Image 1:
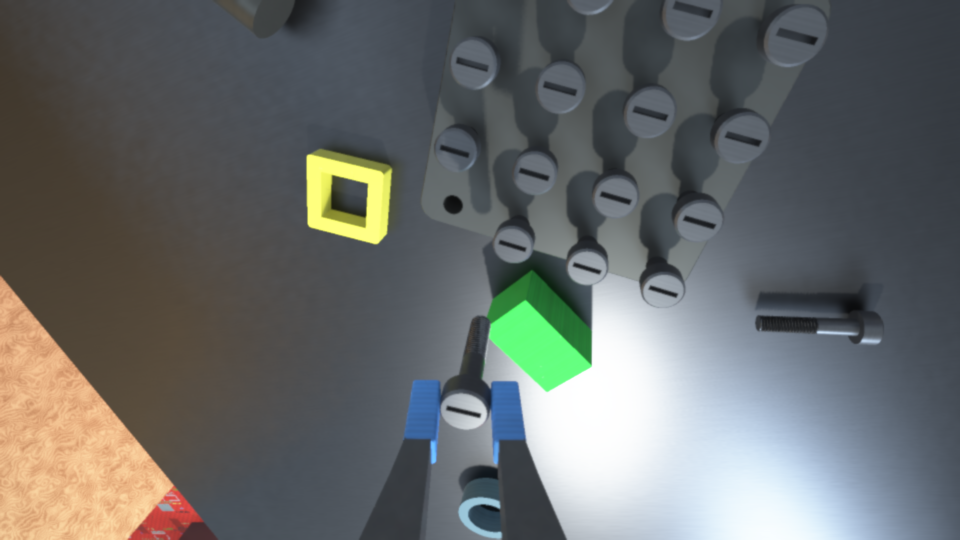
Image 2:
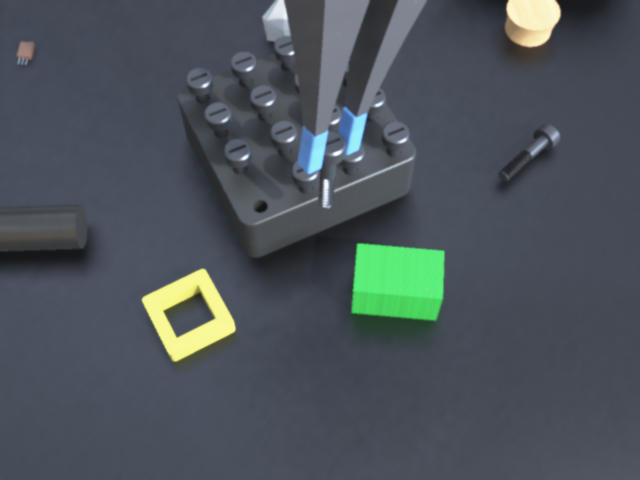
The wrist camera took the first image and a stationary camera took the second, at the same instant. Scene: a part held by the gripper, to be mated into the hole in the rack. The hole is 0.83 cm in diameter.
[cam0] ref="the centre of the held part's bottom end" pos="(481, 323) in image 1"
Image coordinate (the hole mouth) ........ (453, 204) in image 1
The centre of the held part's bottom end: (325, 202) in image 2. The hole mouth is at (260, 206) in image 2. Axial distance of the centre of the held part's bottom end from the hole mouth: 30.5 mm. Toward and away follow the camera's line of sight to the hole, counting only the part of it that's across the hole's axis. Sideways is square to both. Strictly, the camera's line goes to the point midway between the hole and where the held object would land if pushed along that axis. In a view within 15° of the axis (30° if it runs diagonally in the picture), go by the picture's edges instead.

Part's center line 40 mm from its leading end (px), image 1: (467, 394)
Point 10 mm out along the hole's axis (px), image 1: (446, 214)
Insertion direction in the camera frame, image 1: [0.21, -0.47, 0.85]
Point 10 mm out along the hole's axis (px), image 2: (259, 197)
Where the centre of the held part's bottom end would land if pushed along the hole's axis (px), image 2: (324, 231)
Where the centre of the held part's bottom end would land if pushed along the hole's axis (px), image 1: (495, 283)
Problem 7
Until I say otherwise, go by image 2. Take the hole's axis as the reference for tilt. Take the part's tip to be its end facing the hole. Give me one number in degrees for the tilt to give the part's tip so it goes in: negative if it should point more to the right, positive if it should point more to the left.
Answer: -3°
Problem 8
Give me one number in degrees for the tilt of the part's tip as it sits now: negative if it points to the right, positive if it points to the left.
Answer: +3°
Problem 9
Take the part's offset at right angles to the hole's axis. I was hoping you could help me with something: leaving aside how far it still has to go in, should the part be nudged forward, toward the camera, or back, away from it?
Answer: back
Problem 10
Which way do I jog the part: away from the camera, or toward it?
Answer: away
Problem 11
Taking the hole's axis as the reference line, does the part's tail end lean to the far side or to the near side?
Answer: Far side
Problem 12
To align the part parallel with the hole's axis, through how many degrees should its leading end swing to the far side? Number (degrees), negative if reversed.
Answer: 5
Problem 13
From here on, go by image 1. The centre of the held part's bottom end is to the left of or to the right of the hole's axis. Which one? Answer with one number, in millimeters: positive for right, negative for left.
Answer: 30.4
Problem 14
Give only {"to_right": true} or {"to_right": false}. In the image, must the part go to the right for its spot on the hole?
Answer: {"to_right": false}
